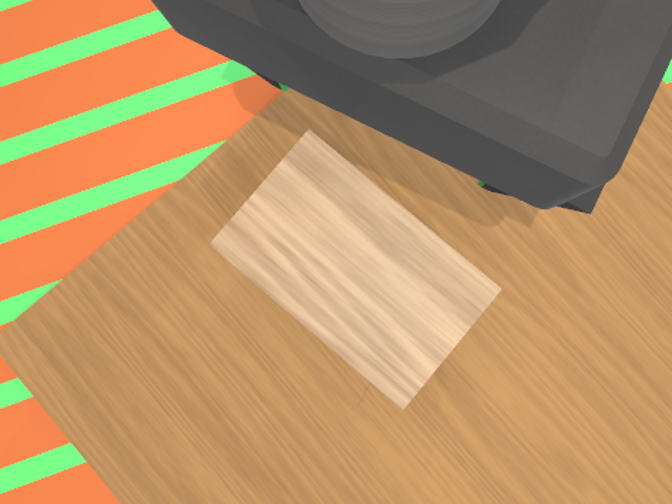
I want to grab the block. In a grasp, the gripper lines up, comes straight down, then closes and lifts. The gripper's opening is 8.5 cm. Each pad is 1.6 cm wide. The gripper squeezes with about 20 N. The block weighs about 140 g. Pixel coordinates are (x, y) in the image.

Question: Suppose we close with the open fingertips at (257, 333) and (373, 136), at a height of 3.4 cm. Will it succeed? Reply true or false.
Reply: true
